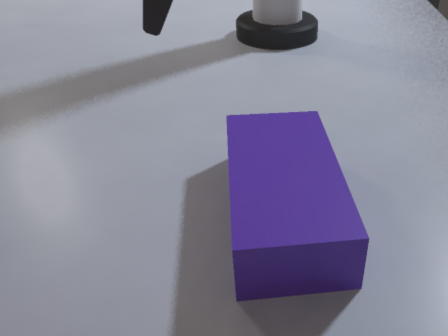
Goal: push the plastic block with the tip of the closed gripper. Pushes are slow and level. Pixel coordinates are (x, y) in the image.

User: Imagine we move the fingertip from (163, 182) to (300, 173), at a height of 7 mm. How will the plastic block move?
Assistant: It slides, and turns clockwise by about 45° (seen from above).

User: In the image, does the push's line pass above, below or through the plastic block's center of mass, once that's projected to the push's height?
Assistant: Above it

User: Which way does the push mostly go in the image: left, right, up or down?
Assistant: right
